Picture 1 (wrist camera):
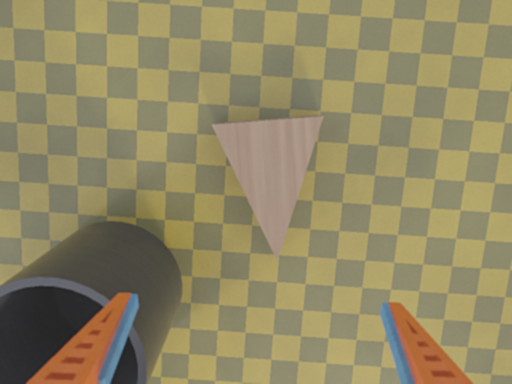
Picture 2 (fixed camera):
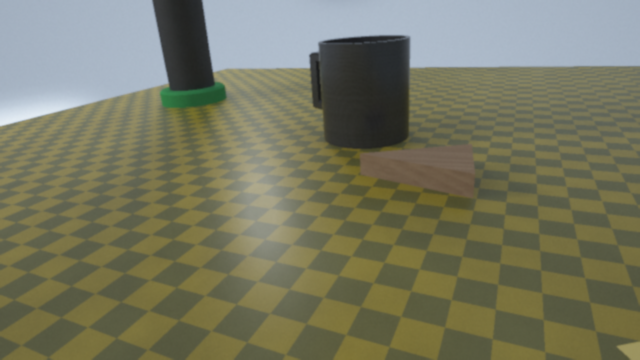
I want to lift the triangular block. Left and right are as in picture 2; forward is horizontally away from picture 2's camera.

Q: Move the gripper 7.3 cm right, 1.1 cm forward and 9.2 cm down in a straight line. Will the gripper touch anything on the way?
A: No.
